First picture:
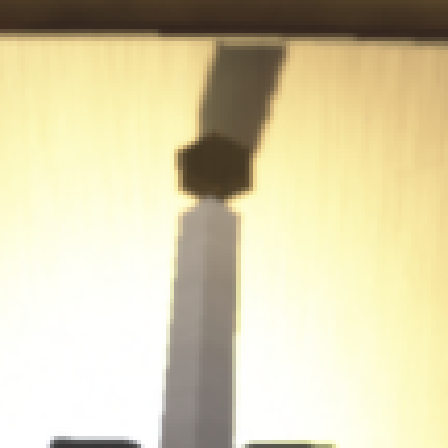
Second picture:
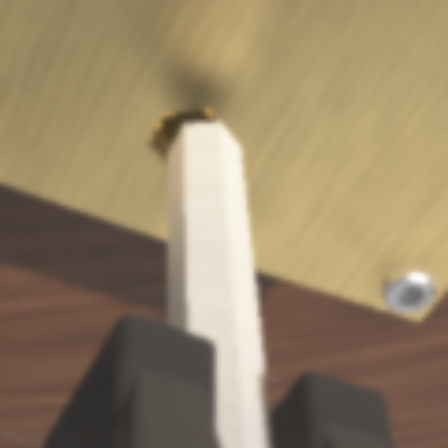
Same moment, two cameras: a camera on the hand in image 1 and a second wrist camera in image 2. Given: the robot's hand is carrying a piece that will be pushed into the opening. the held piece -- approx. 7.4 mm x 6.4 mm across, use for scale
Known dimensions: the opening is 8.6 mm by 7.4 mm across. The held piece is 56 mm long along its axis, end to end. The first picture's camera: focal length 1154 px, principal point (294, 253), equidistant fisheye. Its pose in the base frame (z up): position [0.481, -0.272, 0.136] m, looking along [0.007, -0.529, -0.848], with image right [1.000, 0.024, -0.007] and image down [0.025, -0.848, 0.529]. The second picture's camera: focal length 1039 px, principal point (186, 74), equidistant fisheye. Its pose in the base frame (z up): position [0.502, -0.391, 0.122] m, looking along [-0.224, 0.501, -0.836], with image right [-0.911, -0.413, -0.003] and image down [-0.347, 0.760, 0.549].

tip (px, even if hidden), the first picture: (210, 224)
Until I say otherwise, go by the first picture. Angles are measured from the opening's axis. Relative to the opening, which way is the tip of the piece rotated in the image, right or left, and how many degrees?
Left, 3 degrees
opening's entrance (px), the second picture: (189, 141)
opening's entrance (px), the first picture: (215, 172)
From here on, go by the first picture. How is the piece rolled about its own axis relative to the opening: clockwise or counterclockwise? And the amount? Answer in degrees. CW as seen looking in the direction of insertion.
1 degree clockwise
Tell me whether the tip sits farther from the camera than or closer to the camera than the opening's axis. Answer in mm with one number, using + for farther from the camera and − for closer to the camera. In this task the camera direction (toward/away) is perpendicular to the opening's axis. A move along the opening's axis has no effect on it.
3.3
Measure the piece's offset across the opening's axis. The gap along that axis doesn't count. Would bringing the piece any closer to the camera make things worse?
No
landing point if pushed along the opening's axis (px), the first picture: (213, 200)
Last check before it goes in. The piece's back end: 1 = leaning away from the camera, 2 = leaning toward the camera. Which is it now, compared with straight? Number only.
1
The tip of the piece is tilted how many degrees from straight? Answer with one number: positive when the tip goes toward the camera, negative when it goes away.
+6°
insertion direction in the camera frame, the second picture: [0.00, -0.55, 0.84]
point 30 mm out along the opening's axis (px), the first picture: (191, 345)
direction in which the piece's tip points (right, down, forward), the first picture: [-0.02, -0.62, 0.79]
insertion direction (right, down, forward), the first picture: [0.01, -0.53, 0.85]
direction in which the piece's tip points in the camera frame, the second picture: [-0.01, -0.45, 0.89]
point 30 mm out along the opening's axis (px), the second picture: (188, 347)
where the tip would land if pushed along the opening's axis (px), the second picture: (203, 120)
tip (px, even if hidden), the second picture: (204, 148)
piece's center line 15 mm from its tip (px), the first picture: (204, 323)
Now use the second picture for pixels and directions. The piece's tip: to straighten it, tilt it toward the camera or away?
Toward, by 6°.
